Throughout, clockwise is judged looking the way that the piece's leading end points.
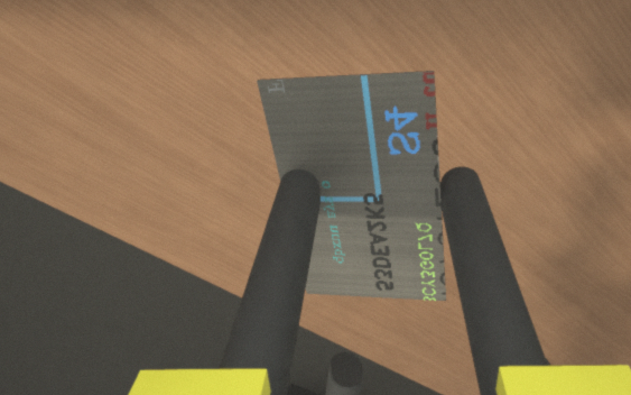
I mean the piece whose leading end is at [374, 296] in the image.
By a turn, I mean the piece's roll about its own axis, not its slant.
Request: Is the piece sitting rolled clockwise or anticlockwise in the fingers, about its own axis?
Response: clockwise
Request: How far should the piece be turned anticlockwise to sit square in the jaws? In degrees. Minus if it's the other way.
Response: 11
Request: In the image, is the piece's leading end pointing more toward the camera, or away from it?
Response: away
